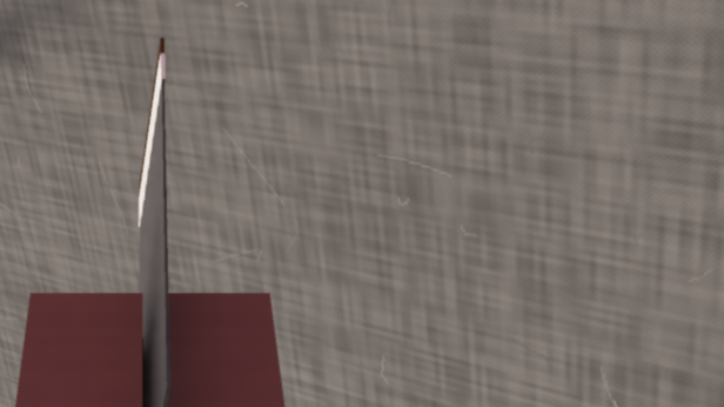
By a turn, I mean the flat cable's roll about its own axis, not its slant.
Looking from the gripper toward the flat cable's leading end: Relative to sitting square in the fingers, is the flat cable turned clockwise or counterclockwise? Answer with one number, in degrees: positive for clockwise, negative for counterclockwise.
+7
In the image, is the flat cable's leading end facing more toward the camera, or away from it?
Away
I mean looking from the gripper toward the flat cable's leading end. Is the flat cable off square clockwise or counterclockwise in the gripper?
Clockwise
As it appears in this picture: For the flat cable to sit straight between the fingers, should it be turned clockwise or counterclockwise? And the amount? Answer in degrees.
Counterclockwise, 7°
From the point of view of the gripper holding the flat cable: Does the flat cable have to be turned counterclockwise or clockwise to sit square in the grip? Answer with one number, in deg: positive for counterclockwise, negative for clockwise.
+7
